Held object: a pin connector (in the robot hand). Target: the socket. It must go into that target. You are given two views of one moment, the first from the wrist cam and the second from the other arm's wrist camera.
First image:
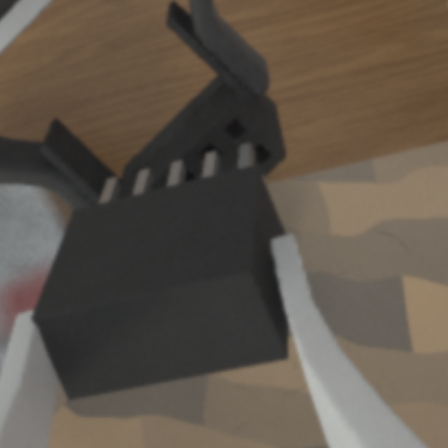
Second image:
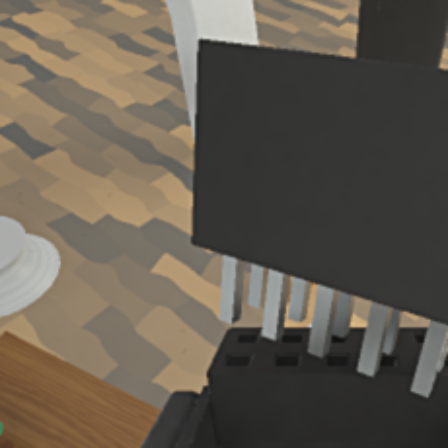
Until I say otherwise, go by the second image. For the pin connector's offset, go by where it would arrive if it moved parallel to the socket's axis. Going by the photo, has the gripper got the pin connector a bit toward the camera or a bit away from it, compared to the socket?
A bit toward the camera, 5 mm.
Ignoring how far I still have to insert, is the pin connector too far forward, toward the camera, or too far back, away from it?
It's too far forward.
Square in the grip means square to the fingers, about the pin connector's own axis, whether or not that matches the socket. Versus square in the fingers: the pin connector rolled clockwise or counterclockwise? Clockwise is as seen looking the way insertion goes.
Counterclockwise
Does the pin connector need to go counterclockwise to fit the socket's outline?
Yes
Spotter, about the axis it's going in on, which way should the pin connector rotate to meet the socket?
Counterclockwise
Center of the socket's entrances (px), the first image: (198, 190)
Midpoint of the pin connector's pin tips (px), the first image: (186, 181)
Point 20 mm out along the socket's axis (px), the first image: (198, 252)
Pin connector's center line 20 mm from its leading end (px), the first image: (172, 253)
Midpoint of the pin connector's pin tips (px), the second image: (329, 342)
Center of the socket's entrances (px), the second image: (336, 347)
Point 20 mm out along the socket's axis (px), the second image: (337, 232)
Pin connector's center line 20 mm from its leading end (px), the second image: (351, 216)
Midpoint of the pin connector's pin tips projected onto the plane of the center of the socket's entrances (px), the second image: (329, 362)
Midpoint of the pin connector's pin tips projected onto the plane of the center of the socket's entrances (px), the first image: (186, 171)
